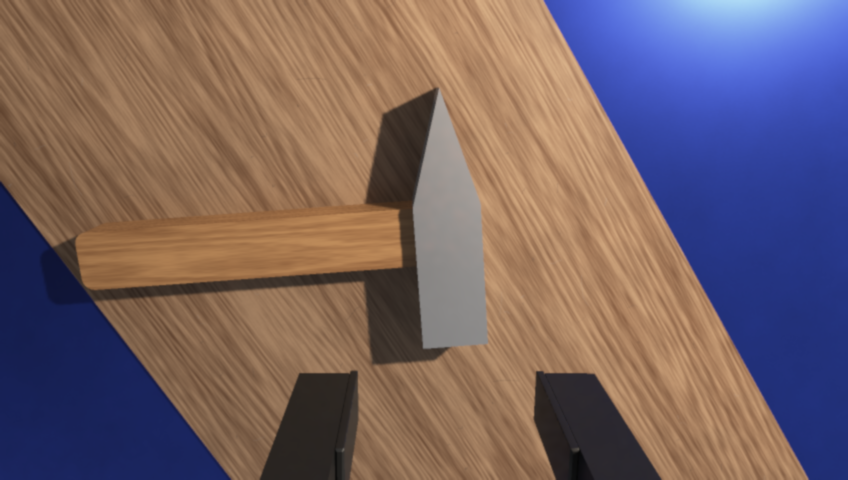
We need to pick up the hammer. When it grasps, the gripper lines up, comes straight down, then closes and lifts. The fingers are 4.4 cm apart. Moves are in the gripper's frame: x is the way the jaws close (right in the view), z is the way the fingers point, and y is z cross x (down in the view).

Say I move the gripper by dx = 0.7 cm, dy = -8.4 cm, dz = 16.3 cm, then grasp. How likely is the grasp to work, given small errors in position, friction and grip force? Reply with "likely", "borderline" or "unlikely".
unlikely

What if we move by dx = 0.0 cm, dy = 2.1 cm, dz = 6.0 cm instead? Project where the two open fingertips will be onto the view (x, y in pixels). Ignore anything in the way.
(371, 373) and (500, 373)

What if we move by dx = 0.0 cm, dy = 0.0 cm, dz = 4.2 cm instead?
(368, 334) and (510, 334)

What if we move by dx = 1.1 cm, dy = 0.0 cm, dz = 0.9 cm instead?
(404, 380) and (571, 380)

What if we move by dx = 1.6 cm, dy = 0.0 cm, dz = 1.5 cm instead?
(421, 370) and (582, 370)
